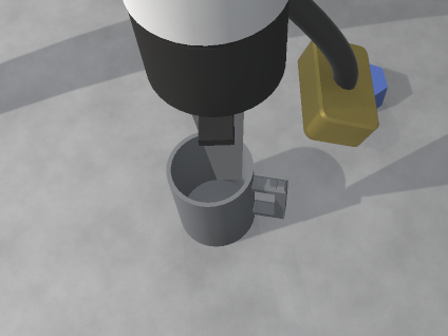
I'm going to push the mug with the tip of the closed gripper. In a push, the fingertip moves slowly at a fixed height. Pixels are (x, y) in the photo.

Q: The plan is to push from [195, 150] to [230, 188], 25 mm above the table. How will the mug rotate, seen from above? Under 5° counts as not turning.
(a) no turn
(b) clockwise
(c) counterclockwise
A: b
